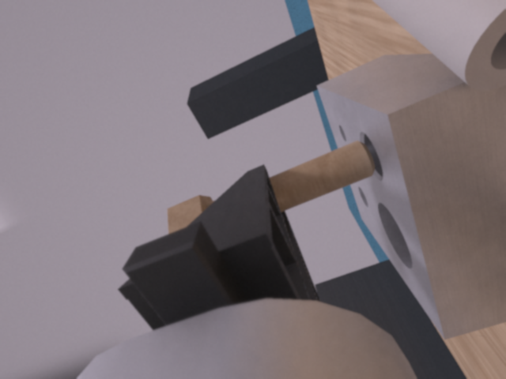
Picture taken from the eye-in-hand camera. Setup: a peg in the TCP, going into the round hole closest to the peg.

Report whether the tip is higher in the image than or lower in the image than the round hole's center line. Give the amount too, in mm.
Higher, 0.4 mm
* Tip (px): (367, 156)
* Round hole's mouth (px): (370, 156)
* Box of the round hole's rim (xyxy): [360, 135, 381, 177]
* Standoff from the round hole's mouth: 1.1 mm
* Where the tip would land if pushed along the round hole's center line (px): (370, 155)
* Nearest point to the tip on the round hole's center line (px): (368, 157)
